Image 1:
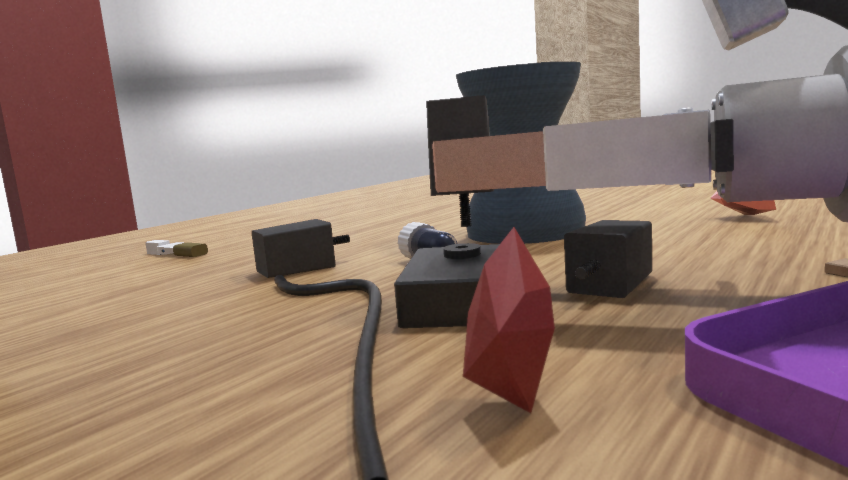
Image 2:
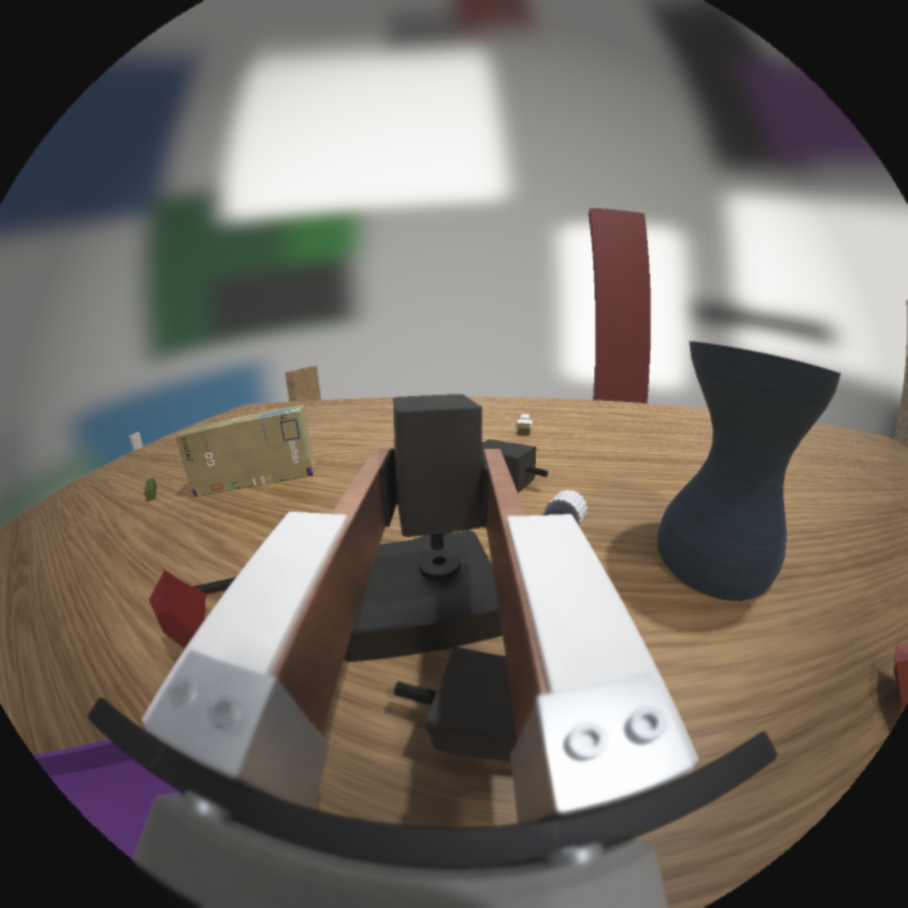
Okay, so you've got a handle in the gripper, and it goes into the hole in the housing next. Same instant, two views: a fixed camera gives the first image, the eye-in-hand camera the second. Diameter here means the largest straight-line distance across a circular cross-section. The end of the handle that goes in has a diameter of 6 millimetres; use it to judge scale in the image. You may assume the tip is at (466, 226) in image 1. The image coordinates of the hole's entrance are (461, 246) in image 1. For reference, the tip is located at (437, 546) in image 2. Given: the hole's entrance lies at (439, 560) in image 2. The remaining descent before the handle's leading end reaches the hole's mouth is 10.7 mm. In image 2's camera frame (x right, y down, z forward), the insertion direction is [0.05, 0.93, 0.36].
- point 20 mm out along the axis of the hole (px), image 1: (459, 208)
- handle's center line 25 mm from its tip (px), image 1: (462, 177)
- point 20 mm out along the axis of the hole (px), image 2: (435, 525)
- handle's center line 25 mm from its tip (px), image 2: (436, 496)
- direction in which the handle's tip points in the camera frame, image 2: [0.00, 0.94, 0.35]
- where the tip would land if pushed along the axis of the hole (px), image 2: (439, 565)
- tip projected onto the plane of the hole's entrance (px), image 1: (467, 246)
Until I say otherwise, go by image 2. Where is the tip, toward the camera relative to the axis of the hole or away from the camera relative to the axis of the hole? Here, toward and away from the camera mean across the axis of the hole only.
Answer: toward
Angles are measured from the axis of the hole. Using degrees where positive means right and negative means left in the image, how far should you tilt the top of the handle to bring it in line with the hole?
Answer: -3.1°
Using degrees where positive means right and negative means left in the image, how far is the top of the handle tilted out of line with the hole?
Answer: 3.1°
